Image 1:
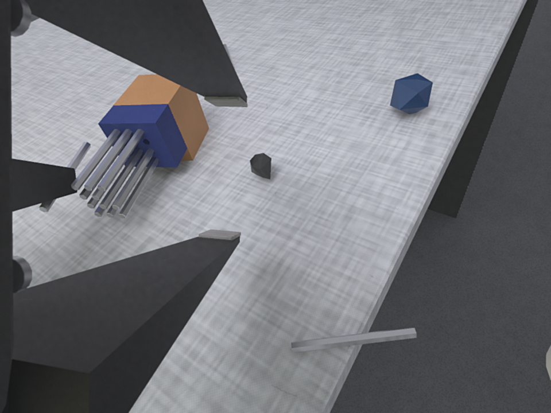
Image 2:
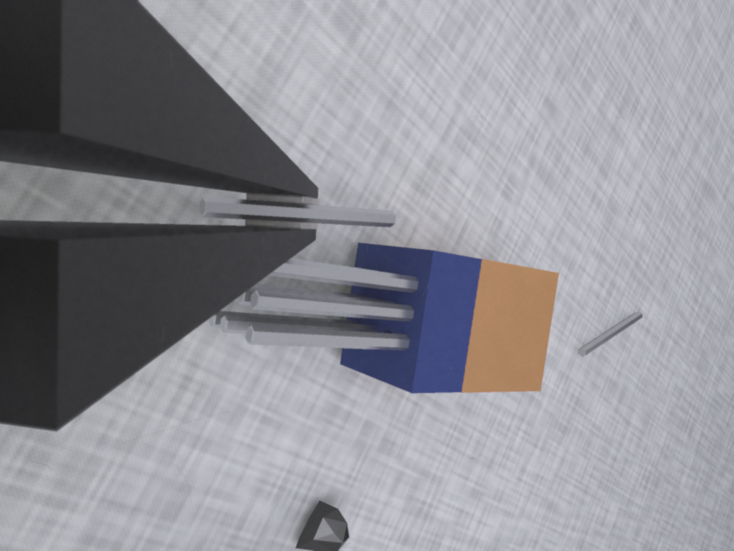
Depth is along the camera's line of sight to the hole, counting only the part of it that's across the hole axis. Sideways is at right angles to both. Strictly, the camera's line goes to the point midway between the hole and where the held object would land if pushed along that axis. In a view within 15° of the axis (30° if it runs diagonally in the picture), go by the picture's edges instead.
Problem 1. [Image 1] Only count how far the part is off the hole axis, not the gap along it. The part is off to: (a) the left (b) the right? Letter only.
a

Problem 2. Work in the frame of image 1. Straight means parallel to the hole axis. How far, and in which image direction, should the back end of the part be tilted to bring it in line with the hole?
4.0° to the left

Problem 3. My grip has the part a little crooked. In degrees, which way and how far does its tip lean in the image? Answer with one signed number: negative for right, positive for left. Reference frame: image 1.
4.0°

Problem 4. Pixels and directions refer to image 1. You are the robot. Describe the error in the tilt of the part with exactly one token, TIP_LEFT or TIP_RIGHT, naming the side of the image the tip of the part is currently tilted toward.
TIP_LEFT

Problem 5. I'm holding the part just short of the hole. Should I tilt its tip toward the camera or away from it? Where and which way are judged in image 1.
Toward the camera.

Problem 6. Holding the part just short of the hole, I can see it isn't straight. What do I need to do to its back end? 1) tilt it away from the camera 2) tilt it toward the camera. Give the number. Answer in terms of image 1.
1

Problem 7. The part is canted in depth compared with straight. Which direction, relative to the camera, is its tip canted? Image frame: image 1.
Away from the camera
